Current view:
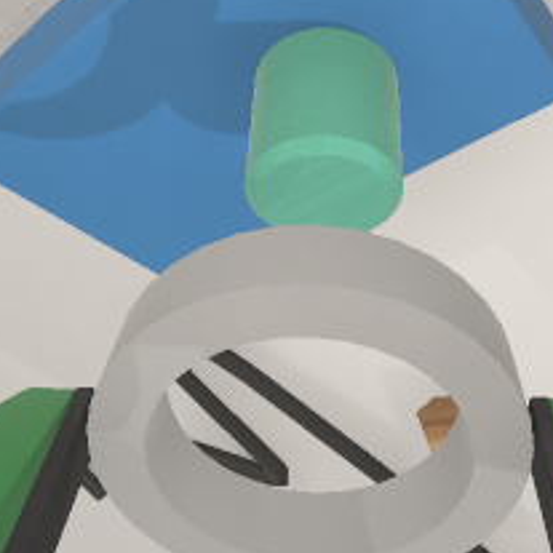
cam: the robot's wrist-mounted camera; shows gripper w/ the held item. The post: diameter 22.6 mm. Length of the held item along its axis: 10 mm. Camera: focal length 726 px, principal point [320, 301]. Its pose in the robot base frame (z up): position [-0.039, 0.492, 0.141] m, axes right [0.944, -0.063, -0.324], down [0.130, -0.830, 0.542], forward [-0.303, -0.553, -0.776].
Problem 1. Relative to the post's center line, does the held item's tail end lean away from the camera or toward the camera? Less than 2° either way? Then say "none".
toward
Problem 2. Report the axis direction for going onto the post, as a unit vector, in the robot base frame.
[-0.25, 0.41, -0.88]
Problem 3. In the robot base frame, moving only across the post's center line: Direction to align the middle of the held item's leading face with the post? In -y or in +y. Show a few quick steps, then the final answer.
Move right ≈ 0.6 mm, along [0.95, -0.09, -0.31]
Move away from the camera ≈ 8.3 mm, along [-0.20, -0.91, -0.37]
y: 0.6 × -0.09 + 8.3 × -0.91 = -7.6 mm
So: -y
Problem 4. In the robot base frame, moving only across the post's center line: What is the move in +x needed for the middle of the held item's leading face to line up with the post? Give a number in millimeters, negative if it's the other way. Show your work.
Move right ≈ 0.6 mm, along [0.95, -0.09, -0.31]
Move away from the camera ≈ 8.3 mm, along [-0.20, -0.91, -0.37]
x: 0.6 × 0.95 + 8.3 × -0.2 = -1.1 mm
So: -1.1
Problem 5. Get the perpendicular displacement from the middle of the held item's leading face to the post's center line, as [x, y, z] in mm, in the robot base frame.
[-1.1, -7.6, -3.2]
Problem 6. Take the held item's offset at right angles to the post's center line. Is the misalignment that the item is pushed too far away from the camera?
No
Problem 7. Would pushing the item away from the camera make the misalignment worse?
No
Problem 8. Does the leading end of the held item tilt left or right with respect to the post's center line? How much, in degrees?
right, 1°
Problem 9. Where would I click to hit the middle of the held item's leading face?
[313, 395]
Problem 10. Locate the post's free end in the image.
[323, 201]
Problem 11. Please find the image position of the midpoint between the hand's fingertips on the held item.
[310, 409]
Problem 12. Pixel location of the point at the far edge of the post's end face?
[322, 242]
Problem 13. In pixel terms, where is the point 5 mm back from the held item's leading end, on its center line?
[310, 430]
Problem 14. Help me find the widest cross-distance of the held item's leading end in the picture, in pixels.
400 px
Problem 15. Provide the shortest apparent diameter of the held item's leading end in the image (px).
295 px
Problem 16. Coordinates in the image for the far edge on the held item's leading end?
[308, 520]
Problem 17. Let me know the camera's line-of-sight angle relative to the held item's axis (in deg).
44°
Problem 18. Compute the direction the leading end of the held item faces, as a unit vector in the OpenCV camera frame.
[0.04, -0.59, 0.81]
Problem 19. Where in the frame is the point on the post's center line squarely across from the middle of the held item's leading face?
[318, 425]
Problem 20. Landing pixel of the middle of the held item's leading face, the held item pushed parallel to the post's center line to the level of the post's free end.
[320, 161]
